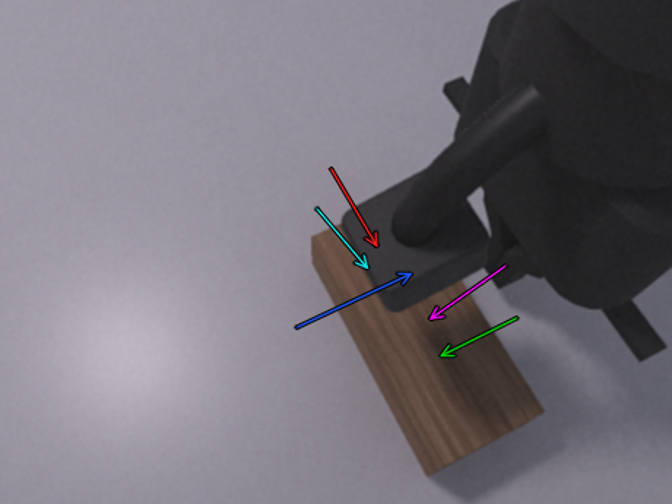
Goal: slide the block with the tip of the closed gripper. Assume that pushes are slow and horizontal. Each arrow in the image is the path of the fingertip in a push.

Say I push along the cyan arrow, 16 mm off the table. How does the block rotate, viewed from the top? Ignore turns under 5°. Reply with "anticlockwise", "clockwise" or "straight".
straight
